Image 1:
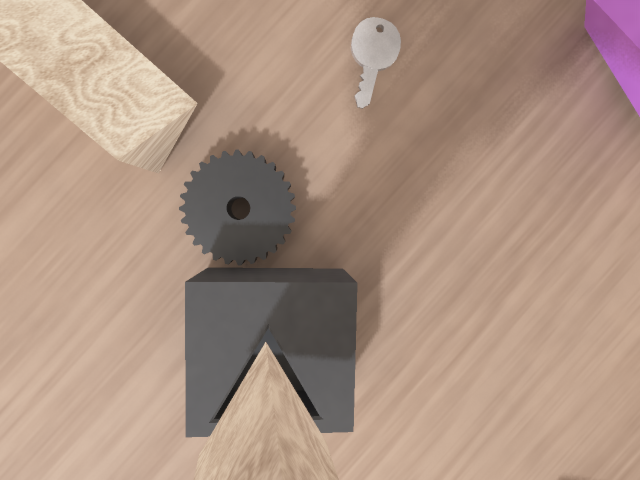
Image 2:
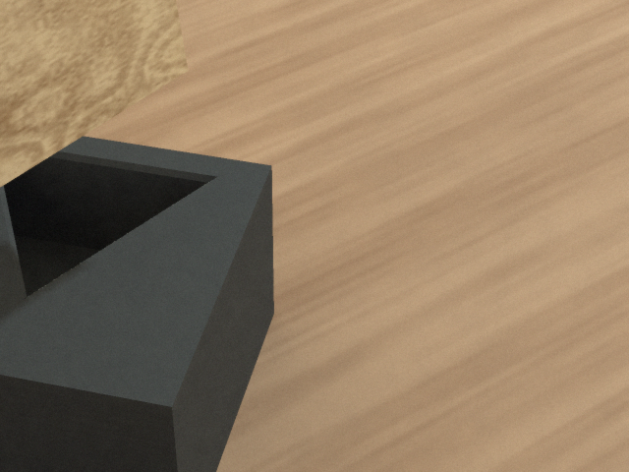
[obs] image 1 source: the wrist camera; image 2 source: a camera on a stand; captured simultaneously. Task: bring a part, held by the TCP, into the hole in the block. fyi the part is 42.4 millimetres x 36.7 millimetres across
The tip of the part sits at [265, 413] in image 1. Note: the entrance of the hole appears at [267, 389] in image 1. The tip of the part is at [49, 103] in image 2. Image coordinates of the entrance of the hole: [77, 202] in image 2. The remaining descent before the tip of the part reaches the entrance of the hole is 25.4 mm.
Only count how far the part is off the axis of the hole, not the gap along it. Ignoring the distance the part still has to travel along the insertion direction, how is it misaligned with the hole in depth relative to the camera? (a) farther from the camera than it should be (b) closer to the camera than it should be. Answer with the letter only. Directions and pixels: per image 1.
b
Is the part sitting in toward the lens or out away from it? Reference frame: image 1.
in
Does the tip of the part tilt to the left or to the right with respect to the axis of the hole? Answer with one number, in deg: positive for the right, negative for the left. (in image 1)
-5.8
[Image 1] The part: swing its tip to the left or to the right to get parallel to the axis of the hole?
Right
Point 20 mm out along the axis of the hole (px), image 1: [264, 416]
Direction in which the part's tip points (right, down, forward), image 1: [-0.19, -0.07, 0.98]
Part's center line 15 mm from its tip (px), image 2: [30, 28]
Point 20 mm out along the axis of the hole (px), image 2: [65, 115]
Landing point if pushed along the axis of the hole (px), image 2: [66, 215]
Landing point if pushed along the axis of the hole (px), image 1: [269, 379]
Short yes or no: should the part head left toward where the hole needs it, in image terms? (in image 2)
No
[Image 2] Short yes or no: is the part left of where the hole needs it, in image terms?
Yes
